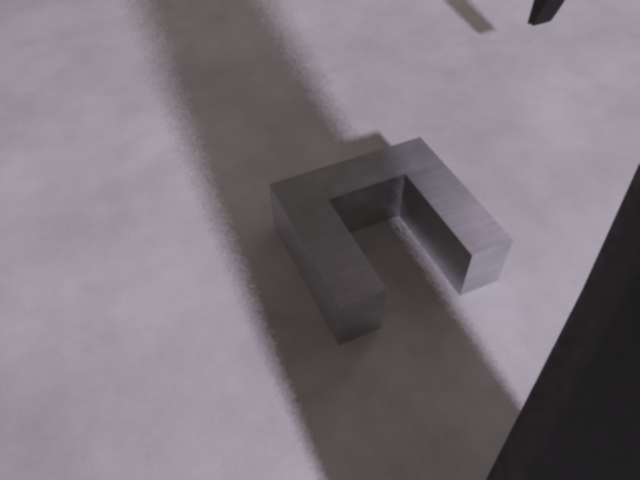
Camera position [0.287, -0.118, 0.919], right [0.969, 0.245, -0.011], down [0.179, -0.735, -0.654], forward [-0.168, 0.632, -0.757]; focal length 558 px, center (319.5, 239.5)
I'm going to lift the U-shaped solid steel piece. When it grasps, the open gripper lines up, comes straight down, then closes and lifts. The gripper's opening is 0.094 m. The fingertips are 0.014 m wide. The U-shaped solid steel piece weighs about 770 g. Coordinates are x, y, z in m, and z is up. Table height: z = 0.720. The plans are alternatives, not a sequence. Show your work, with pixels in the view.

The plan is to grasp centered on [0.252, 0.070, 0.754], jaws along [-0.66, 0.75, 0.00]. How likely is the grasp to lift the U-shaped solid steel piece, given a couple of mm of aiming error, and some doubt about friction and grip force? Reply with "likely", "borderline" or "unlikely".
Open fingertips: [305, 102] and [410, 226]
Their height above the table: 0.034 m
Way in: clear.
Between the pads: nothing. They close 0.007 m short of it.
Answer: unlikely

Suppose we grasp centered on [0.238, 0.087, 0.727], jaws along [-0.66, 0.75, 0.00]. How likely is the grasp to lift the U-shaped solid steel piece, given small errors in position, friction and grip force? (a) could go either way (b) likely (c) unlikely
Open fingertips: [290, 121] and [377, 233]
Their height above the table: 0.007 m
Way in: clear.
The fingers overlap it by 0.020 m from their tips.
Width at the pads: 0.019 m
Once gripped, the pads press on it head-on.
Weight: about 770 g
Center of mass: [377, 223], 0.021 m horizontally from the middle of where it's gripped
The pads can hold that.
Answer: b

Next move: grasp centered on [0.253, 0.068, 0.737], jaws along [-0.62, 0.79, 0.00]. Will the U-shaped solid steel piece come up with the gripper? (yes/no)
Open fingertips: [312, 131] and [401, 261]
Their height above the table: 0.017 m
Way in: clear.
The fingers overlap it by 0.011 m from their tips.
Width at the pads: 0.019 m
Once gripped, the pads press on it head-on.
Weight: about 770 g
Center of mass: [377, 223], 0.021 m horizontally from the middle of where it's gripped
The pads can hold that.
Answer: yes
